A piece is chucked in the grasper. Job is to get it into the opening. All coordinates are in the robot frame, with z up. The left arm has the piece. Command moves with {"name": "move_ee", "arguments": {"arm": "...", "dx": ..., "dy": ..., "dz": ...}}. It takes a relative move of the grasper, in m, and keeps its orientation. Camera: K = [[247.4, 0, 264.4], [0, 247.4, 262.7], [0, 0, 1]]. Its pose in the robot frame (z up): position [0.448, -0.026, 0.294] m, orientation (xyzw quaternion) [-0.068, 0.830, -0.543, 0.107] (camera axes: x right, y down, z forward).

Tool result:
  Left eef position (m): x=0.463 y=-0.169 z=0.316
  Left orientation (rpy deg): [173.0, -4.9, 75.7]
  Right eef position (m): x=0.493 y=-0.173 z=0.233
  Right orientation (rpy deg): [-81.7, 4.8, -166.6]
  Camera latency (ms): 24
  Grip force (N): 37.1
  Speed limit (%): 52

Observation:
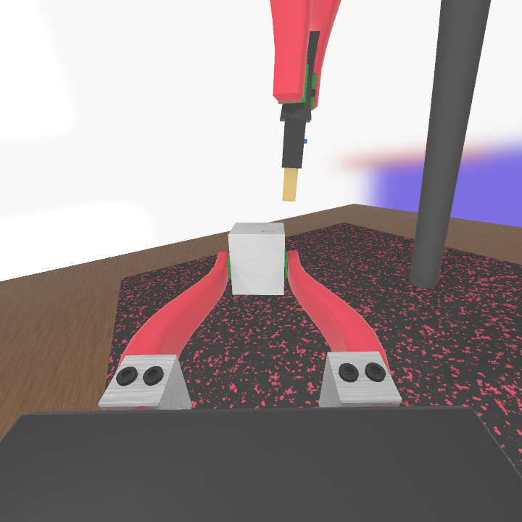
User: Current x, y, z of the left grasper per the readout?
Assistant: x=0.463 y=-0.169 z=0.316
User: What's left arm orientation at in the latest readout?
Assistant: [173.0, -4.9, 75.7]
